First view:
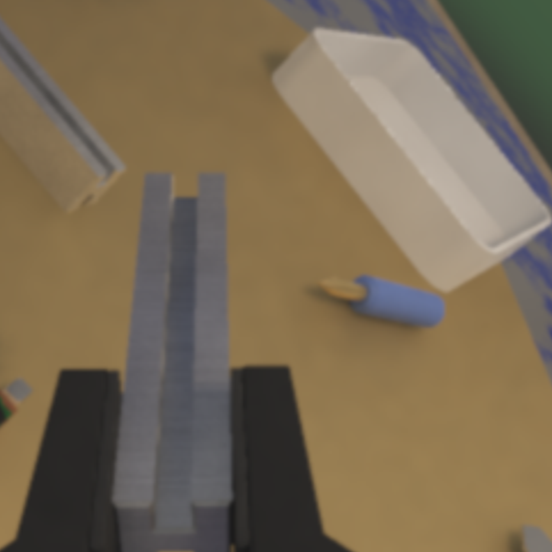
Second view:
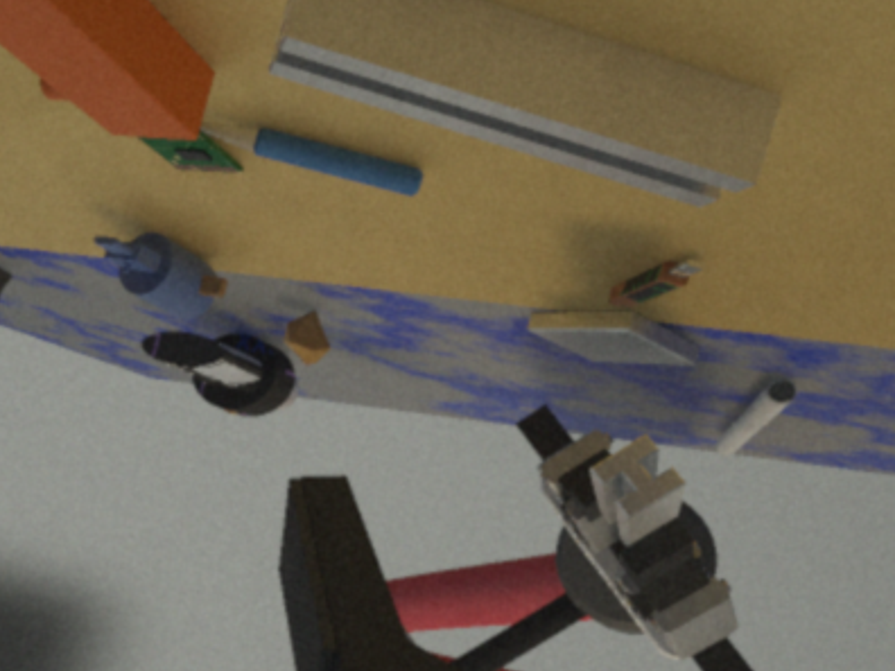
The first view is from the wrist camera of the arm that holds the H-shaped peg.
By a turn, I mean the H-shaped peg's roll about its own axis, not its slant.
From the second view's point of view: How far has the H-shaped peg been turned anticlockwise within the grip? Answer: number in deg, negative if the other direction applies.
0
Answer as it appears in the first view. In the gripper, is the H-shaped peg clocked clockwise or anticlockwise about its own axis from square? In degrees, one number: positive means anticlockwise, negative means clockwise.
0
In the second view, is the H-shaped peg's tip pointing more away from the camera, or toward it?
Toward
